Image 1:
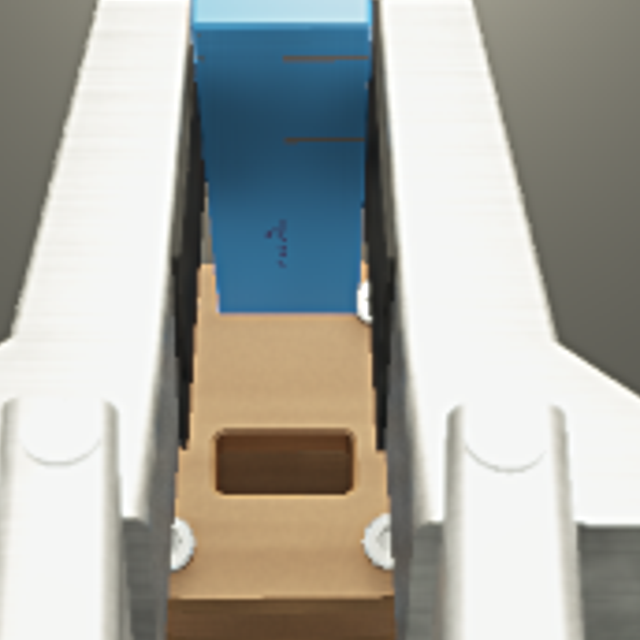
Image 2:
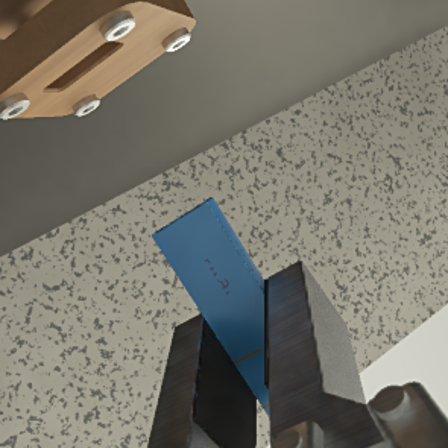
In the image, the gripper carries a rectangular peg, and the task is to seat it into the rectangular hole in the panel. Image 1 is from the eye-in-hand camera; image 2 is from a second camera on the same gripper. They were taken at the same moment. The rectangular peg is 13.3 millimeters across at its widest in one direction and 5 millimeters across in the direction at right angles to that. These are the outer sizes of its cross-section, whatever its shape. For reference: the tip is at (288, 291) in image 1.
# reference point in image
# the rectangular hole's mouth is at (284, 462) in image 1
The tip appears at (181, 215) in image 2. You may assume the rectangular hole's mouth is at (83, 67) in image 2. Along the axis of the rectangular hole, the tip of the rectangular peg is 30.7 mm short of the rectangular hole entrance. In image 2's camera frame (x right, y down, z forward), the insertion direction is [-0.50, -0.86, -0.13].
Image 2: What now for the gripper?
Swing the rectangular peg's rear end 2 deg to the left and 4 deg nearer to the camera, pivoting on its tip. Move the rectangular peg 2 mm to the left and 6 mm nearer to the camera. Then guide it straight in.
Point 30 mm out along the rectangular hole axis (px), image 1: (284, 357)
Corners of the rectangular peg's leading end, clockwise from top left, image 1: (219, 268), (357, 269), (358, 315), (218, 315)
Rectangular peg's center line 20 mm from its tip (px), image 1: (285, 180)
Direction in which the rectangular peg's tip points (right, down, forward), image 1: [0.04, 0.58, 0.82]
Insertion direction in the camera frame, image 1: [0.02, 0.52, 0.85]
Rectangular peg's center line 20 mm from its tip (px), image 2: (236, 302)
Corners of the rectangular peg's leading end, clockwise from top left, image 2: (150, 235), (158, 229), (212, 195), (206, 200)
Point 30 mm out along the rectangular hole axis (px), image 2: (170, 216)
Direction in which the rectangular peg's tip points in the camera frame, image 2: [-0.53, -0.83, -0.19]
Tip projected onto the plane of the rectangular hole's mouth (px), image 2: (96, 70)
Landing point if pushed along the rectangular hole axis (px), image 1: (287, 406)
